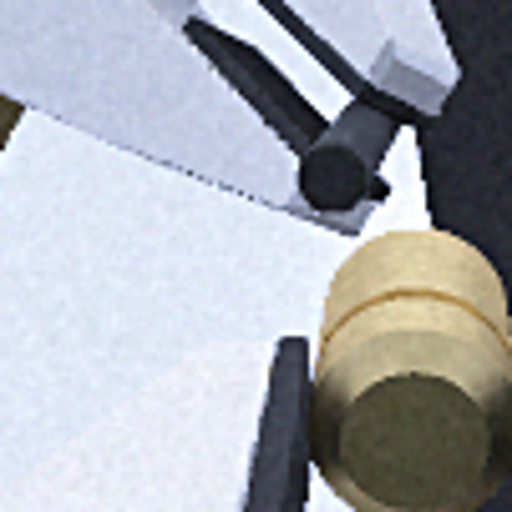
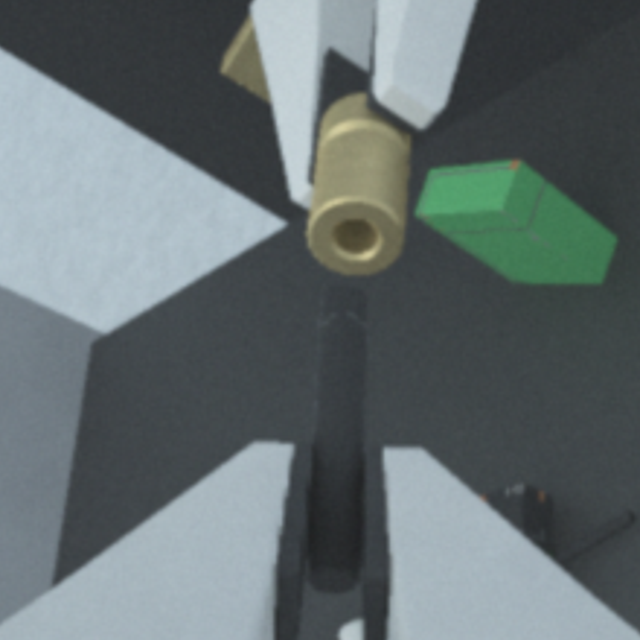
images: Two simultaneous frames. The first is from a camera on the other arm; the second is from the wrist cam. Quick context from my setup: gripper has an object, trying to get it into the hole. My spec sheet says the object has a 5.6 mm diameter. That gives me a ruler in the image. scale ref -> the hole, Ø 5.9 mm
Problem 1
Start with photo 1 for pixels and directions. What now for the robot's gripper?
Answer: Tilt the object's back end 4 degrees left and 5 degrees toward the camera, pivoting on its tip. Shift the object 6.9 mm right and 4.0 mm away from the camera. Then push it straight in.
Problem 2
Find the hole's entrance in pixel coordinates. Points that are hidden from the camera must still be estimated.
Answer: (415, 315)
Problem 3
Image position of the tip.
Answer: (331, 179)
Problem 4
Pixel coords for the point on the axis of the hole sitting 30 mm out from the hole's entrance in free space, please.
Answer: (415, 202)
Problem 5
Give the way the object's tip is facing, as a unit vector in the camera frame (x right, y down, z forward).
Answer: [-0.08, 0.36, -0.93]
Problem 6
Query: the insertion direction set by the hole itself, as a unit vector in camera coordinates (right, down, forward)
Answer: [-0.01, 0.45, -0.89]
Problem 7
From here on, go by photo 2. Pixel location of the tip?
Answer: (344, 299)
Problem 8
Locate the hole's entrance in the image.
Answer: (355, 239)
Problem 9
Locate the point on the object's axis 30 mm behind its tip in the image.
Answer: (335, 524)
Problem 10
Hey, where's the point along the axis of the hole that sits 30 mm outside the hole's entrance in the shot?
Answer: (339, 412)
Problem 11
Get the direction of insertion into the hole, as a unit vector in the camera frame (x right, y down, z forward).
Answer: [0.08, -0.84, 0.53]
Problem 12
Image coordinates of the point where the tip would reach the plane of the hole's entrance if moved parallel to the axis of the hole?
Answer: (355, 188)
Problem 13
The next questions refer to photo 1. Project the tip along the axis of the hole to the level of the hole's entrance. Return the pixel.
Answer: (320, 251)
